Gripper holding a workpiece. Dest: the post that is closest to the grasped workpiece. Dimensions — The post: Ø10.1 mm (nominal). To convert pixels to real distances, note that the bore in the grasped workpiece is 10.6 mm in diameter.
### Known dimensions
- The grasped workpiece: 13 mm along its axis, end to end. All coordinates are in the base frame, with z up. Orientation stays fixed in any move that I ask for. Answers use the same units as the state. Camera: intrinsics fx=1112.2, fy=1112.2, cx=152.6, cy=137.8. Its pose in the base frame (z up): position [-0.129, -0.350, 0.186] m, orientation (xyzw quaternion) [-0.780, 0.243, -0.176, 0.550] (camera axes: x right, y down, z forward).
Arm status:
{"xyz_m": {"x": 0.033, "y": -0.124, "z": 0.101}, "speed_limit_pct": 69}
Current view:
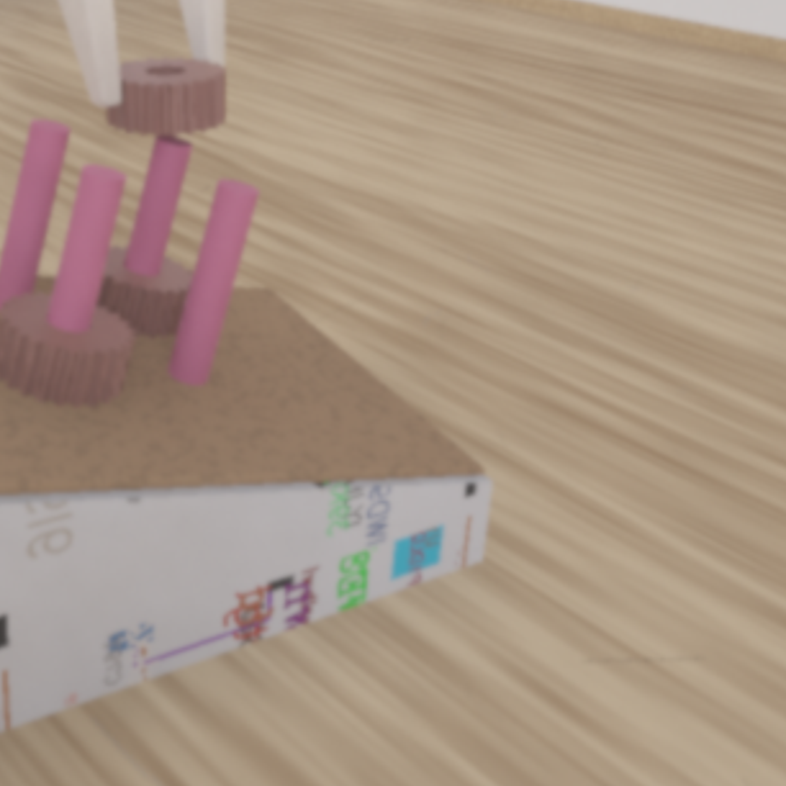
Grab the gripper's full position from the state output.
{"x": 0.033, "y": -0.124, "z": 0.101}

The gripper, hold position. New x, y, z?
{"x": 0.033, "y": -0.124, "z": 0.101}
